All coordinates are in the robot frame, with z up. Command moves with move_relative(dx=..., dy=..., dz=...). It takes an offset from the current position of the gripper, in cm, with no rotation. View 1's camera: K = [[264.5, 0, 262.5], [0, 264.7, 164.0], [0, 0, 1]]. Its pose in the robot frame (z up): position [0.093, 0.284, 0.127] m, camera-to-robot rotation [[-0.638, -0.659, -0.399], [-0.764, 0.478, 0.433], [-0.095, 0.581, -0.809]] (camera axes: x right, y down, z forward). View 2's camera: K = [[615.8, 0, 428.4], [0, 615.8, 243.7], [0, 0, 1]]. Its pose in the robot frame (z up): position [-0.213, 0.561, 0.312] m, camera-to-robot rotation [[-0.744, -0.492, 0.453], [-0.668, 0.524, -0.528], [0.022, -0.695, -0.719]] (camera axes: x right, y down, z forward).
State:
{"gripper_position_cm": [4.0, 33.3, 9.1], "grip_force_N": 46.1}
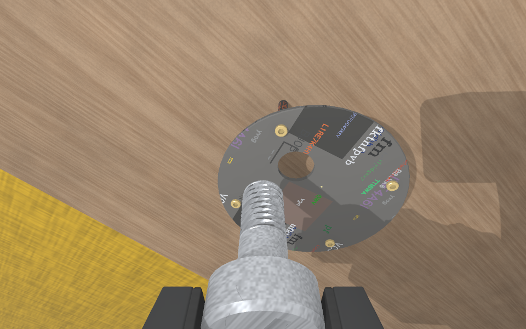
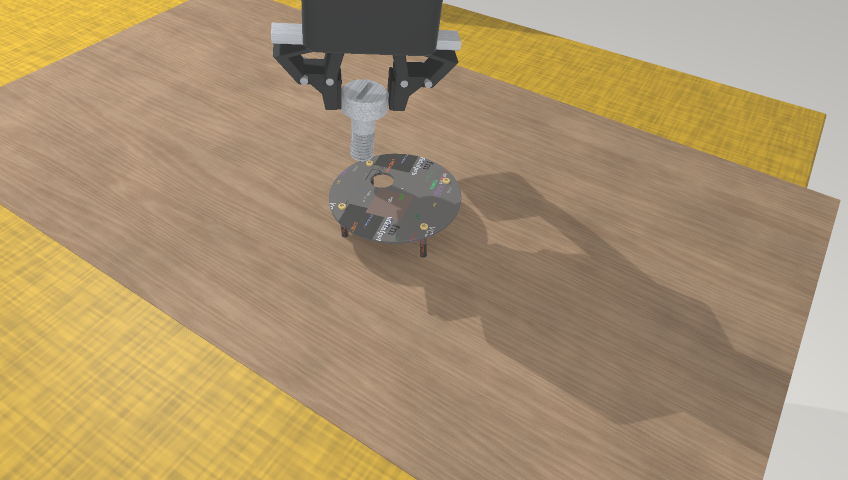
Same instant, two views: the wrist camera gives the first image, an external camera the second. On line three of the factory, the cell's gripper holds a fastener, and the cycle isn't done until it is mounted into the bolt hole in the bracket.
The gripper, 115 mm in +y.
move_relative(dx=0.0, dy=11.5, dz=0.0)

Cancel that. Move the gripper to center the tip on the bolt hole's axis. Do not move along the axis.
move_relative(dx=-1.0, dy=-0.9, dz=0.0)
